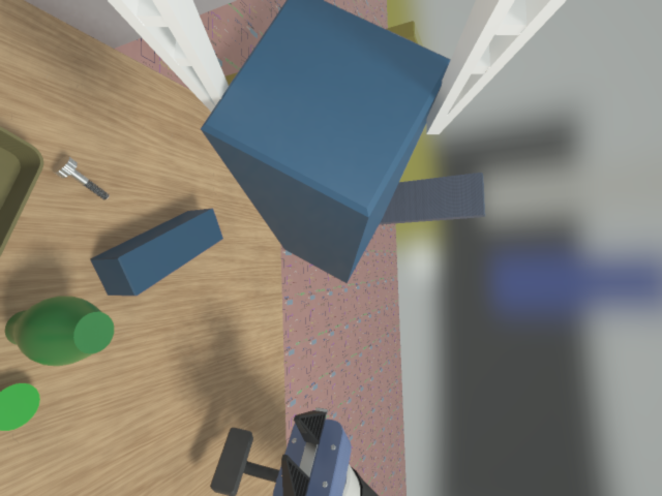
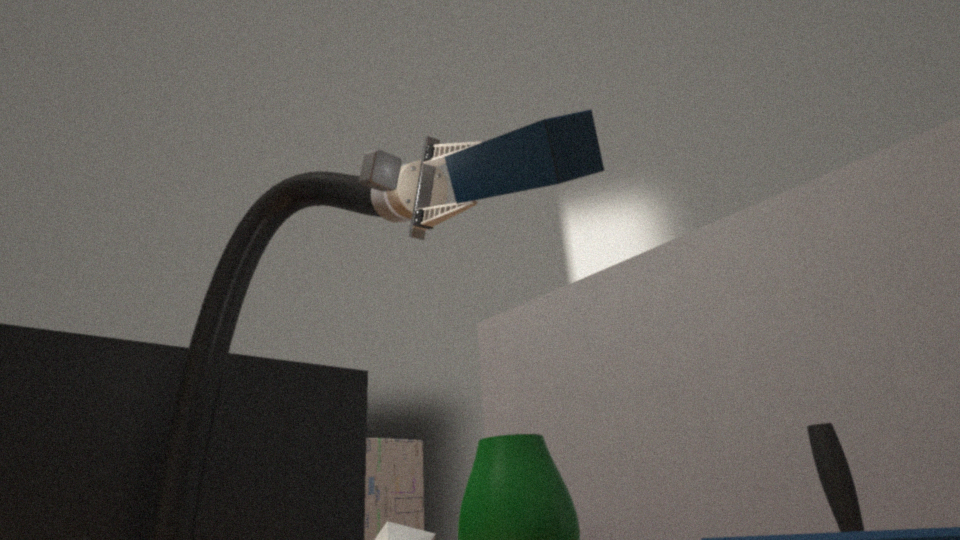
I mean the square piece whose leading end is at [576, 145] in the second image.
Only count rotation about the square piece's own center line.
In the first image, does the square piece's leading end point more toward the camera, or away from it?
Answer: away

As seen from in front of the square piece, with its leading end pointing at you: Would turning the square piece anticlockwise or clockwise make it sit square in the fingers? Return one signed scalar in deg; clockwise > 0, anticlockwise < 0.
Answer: 27

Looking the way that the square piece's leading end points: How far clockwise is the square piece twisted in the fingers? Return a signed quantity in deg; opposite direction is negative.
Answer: 27

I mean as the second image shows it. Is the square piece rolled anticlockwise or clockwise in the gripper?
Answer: anticlockwise

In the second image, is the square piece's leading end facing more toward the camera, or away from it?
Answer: toward
